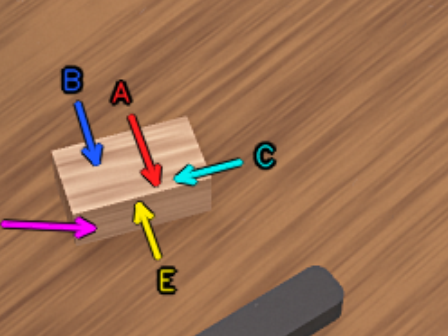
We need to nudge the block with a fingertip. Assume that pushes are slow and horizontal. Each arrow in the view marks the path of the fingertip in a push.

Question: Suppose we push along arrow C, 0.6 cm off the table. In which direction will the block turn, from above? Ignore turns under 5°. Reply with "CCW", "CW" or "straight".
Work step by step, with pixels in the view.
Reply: The push goes from (239, 162) to (178, 178).
In the view, it goes mostly left.
The center of mass is at (131, 180). Projected to the push's height, it's at (132, 190).
The push's line passes through the center of mass.
Pushing left, through the center of mass, slides it with almost no turn.
Answer: straight
